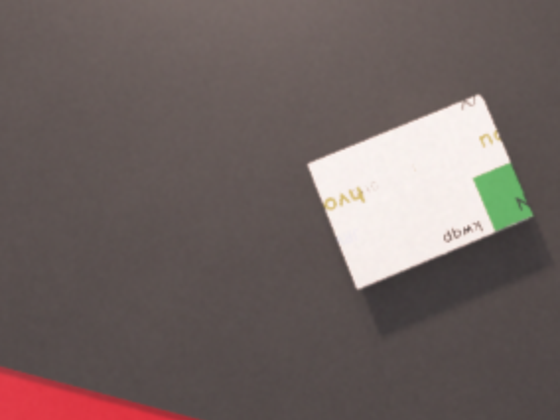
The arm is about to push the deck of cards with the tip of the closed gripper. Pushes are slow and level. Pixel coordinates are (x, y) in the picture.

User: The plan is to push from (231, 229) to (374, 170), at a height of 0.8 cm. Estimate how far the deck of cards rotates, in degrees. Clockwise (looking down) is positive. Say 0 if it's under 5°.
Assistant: 20
